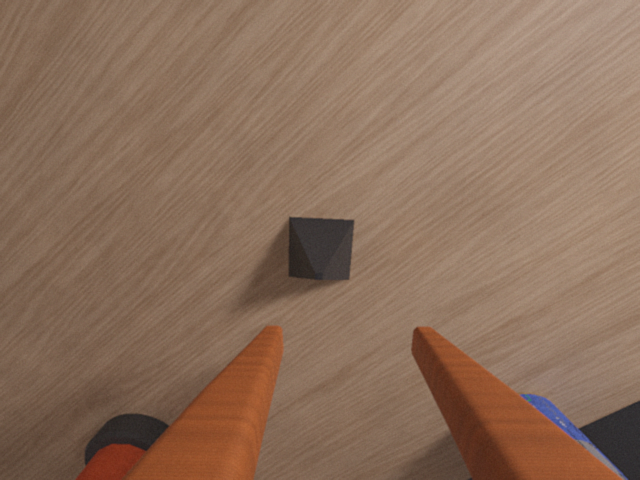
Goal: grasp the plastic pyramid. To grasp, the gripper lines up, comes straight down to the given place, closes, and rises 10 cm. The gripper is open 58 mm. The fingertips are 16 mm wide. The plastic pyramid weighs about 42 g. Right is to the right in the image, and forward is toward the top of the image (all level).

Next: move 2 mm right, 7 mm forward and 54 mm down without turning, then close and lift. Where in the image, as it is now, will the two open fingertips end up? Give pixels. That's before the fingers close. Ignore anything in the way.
(299, 275) and (387, 275)

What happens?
It's held firmly, and lifts cleanly.
